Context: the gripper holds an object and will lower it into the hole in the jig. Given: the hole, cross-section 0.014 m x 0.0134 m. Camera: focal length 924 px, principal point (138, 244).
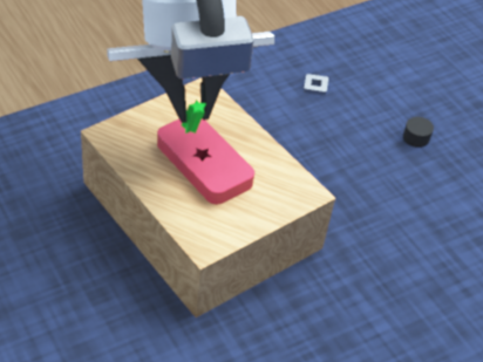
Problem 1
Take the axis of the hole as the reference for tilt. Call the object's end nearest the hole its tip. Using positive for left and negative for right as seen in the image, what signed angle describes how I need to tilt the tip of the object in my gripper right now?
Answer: -10°

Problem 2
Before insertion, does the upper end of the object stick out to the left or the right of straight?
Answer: right

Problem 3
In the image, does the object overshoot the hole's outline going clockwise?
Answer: Yes.

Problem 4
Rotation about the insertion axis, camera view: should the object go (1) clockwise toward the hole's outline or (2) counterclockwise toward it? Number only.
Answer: 2

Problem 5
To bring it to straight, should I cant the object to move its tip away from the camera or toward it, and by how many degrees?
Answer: Tip toward the camera, 12°

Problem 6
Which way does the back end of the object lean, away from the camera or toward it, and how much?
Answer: Toward the camera, 12 degrees.

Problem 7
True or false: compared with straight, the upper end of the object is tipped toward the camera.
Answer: True

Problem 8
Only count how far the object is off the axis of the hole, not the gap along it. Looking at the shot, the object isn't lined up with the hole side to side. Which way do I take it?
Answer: Right

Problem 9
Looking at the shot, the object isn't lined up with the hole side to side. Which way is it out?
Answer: Left

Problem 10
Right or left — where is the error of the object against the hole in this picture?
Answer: Left

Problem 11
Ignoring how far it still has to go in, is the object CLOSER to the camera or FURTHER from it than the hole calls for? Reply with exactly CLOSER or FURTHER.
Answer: FURTHER
